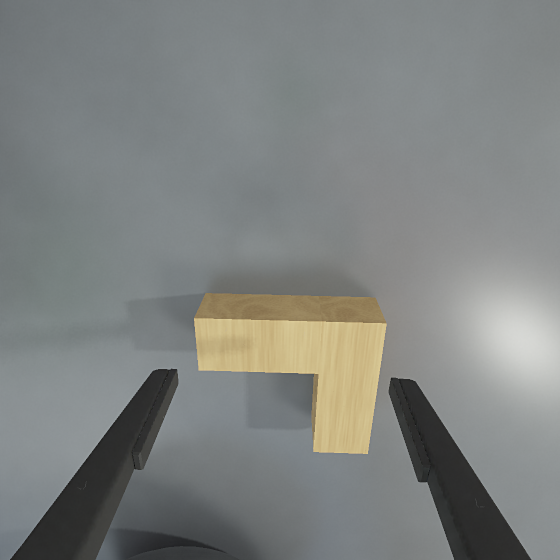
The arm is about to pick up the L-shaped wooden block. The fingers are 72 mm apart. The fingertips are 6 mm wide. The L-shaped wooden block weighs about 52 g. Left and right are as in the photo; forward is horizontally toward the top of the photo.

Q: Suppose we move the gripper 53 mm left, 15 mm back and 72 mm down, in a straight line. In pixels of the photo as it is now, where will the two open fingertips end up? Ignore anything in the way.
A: (119, 310) and (254, 315)

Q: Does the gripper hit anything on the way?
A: Yes

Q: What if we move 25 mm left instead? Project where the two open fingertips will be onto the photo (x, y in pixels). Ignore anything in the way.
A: (106, 374) and (315, 382)

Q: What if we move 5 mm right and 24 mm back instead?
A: (198, 428) and (394, 437)
